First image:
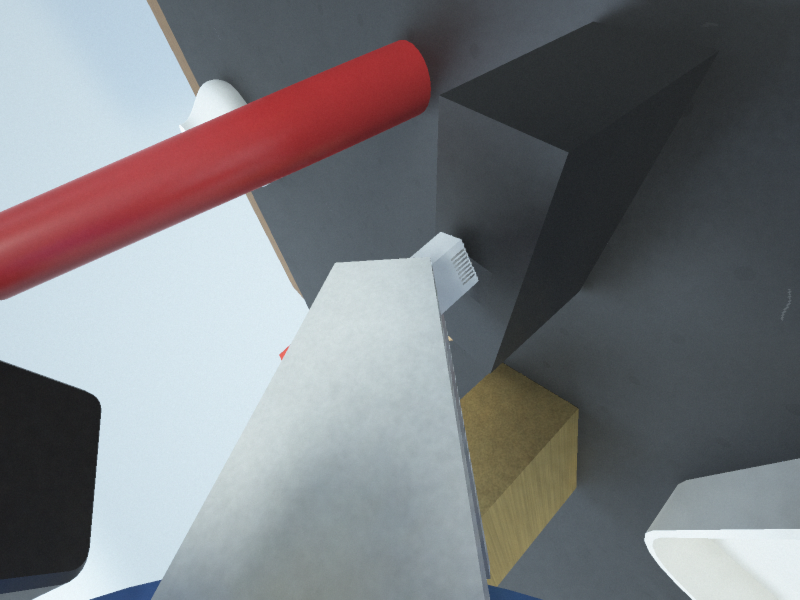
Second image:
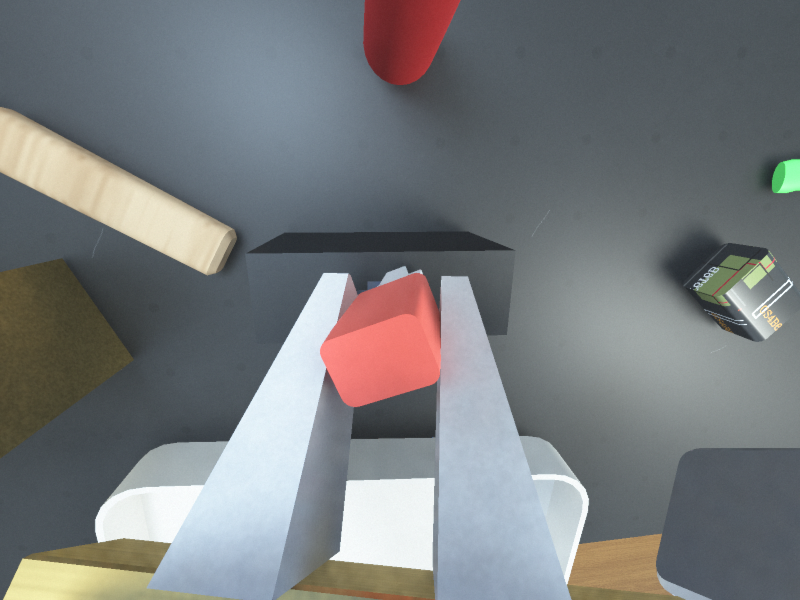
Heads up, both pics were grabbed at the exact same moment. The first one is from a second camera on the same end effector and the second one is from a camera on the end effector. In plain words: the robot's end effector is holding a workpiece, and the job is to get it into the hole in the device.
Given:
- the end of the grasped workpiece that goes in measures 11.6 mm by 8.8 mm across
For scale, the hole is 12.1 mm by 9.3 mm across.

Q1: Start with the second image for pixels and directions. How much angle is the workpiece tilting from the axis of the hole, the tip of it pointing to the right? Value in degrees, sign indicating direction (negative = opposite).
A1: 11
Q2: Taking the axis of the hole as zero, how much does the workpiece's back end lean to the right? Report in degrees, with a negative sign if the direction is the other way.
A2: -11
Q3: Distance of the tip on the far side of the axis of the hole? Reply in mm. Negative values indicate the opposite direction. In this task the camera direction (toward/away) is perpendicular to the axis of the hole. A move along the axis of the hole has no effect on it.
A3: -2
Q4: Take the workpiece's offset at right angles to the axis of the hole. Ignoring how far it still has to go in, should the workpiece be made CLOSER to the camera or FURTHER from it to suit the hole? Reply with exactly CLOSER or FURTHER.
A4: FURTHER
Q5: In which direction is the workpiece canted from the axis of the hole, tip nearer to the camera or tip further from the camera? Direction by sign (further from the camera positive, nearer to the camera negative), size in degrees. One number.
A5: 3
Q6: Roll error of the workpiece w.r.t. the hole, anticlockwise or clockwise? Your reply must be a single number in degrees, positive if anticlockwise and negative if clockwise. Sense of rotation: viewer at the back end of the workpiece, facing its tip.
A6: 22
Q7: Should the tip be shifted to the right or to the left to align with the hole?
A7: Left
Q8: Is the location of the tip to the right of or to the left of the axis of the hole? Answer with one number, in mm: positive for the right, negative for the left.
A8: 7
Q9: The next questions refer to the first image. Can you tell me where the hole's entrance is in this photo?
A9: [475, 282]
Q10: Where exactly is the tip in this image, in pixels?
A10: [460, 255]
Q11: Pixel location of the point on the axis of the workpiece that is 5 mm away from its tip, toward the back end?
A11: [443, 270]
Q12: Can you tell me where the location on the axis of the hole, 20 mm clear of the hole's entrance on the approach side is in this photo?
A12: [408, 334]
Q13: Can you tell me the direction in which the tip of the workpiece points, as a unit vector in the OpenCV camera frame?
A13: [0.74, -0.65, 0.17]
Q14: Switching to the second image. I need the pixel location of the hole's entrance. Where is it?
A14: [378, 303]
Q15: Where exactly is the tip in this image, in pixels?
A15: [404, 289]
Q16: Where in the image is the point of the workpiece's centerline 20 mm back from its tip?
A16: [395, 315]
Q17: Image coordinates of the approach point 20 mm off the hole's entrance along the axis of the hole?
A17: [382, 333]
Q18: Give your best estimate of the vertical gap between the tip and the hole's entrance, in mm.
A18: 1
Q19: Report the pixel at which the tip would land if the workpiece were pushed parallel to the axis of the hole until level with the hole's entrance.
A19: [403, 287]
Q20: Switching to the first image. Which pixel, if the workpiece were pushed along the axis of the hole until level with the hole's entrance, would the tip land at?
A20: [465, 252]
